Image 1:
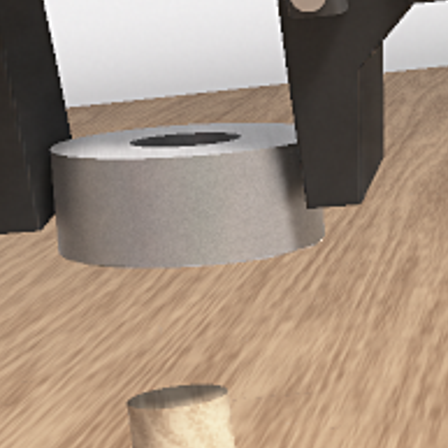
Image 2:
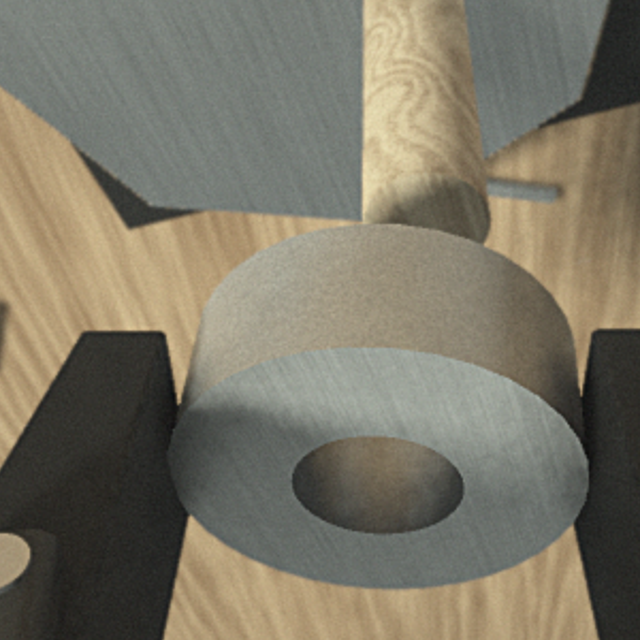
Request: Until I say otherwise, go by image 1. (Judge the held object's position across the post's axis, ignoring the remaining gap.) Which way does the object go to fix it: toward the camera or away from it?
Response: Away from the camera, 1.5 mm.

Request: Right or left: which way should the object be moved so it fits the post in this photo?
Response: left

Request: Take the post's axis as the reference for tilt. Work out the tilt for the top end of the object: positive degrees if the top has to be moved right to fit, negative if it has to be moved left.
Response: -3°

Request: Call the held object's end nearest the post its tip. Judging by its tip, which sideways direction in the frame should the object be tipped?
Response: Right

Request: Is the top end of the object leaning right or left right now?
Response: Right
